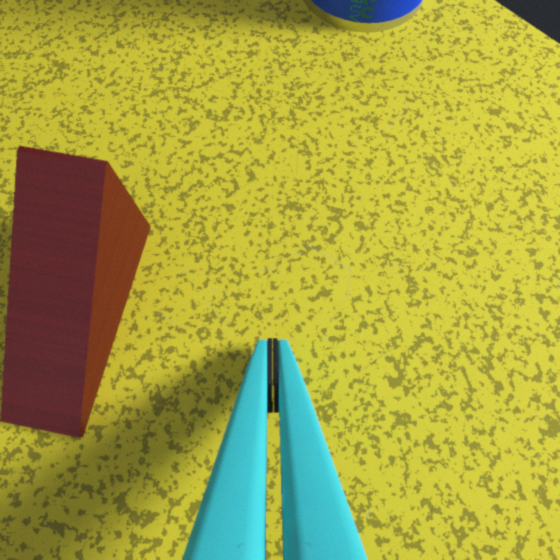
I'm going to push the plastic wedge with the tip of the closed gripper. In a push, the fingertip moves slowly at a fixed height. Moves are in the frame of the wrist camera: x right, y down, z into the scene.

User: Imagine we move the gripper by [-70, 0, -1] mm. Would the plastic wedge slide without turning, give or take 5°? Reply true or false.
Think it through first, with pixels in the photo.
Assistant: The push goes from [272, 351] to [73, 350].
In the photo, it goes mostly left.
The center of mass is at [76, 273]. Projected to the push's height, it's at [86, 281].
The push's line passes below the center of mass.
Pushing left, below the center of mass, turns it clockwise.
Answer: false
